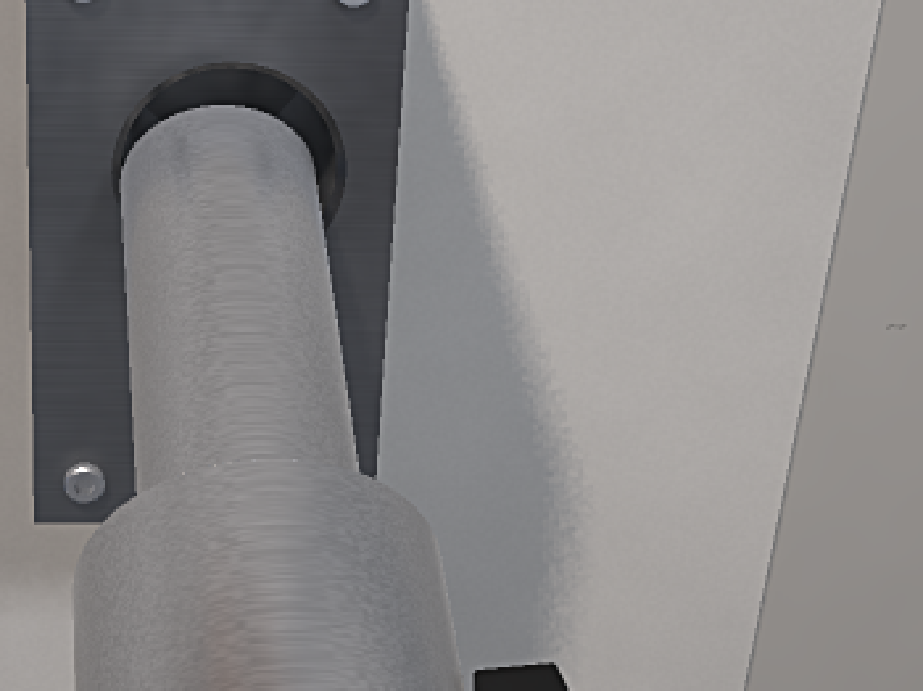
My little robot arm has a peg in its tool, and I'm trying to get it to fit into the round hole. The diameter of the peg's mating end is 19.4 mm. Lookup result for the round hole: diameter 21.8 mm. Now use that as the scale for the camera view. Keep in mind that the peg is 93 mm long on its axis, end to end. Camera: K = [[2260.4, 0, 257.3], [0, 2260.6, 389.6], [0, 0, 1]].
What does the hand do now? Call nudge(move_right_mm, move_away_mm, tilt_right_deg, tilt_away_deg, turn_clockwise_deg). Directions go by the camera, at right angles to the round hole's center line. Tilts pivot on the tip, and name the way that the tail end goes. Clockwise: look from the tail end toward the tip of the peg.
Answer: nudge(1.2, 0.4, 0, -17, 0)
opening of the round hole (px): [229, 173]
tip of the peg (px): [218, 182]
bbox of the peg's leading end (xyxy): [121, 106, 314, 255]
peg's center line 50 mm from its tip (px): [256, 567]
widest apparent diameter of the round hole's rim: 216 px
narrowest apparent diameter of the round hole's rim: 198 px
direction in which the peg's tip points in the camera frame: [-0.08, -0.71, 0.70]
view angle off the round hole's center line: 23.3°
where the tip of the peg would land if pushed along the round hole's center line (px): [216, 171]
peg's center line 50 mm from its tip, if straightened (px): [241, 432]
